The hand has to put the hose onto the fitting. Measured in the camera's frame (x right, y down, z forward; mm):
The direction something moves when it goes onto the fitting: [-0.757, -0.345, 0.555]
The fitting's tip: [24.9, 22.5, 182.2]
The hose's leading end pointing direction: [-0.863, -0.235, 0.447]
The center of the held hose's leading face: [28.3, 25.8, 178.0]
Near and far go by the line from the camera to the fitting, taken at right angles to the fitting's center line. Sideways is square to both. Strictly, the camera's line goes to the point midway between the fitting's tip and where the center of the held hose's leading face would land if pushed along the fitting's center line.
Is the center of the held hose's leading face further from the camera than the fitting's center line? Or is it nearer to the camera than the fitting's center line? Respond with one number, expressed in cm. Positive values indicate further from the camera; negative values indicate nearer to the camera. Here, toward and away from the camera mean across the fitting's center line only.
-0.09

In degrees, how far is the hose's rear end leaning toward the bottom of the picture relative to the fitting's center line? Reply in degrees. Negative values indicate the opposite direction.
-9

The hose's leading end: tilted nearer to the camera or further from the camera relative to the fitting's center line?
Nearer
